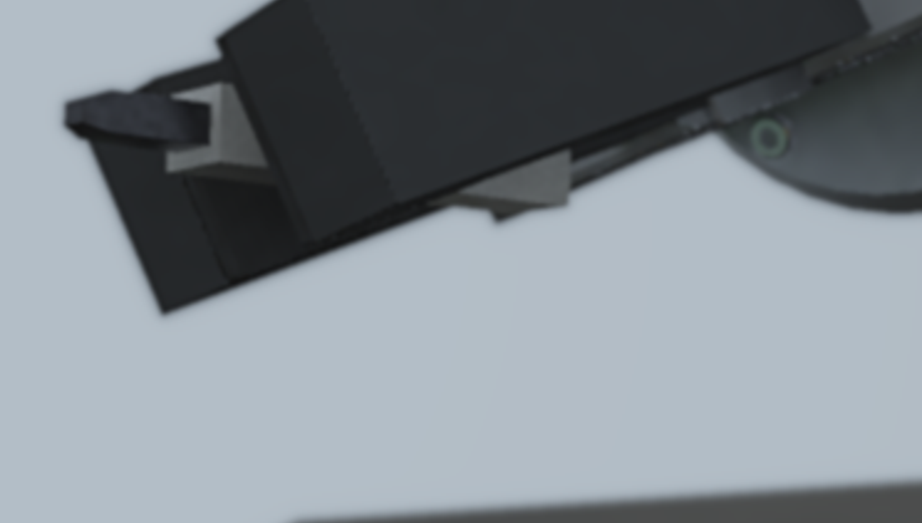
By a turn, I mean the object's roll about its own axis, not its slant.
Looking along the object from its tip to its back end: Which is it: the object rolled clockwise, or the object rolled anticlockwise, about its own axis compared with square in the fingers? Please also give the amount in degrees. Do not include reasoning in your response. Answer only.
Clockwise, 12°
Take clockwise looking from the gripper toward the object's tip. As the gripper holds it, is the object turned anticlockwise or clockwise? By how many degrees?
Anticlockwise, 12°
